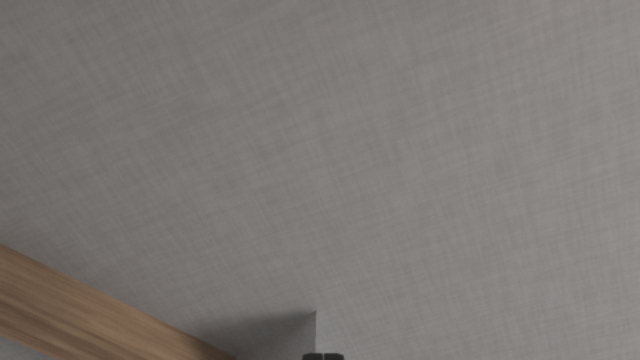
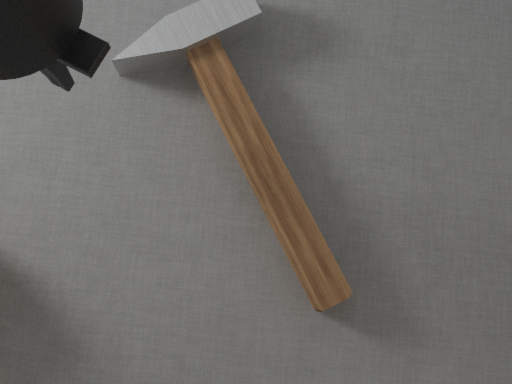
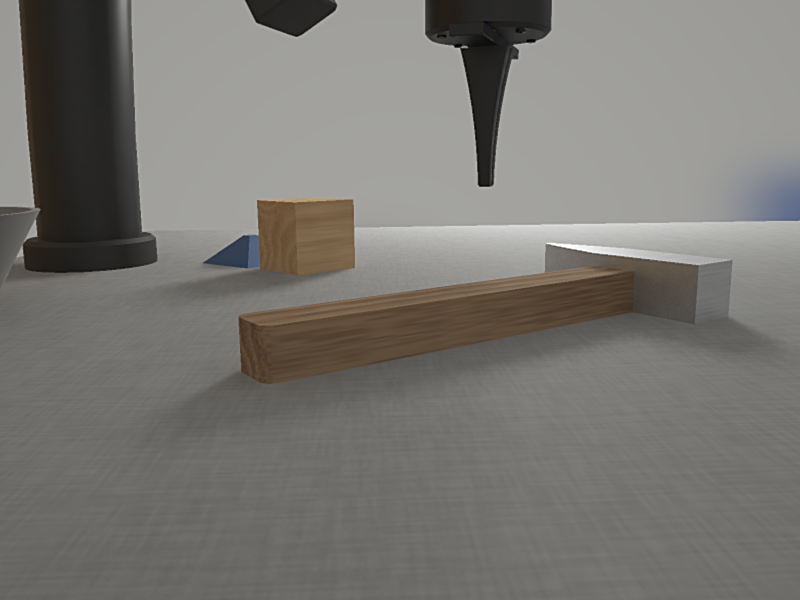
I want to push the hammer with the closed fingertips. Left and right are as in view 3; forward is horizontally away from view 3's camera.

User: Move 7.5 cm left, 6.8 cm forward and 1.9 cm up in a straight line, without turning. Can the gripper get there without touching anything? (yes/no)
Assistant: yes
